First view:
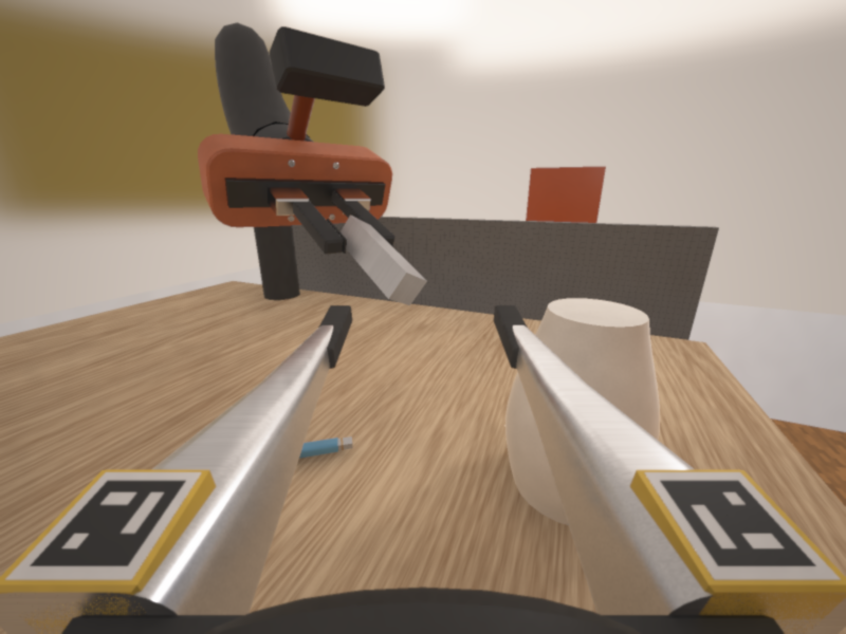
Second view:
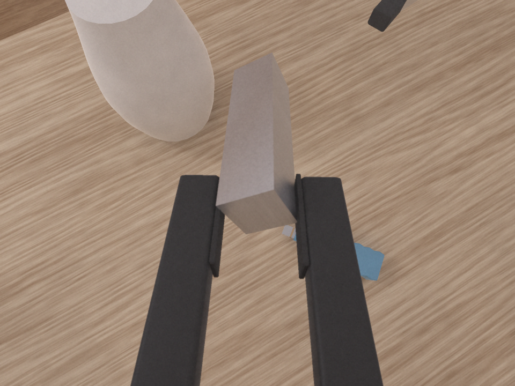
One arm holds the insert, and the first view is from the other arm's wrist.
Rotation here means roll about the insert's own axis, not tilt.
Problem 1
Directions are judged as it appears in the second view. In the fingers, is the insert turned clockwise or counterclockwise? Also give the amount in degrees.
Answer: counterclockwise, 27 degrees

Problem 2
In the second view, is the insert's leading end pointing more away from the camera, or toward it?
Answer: away
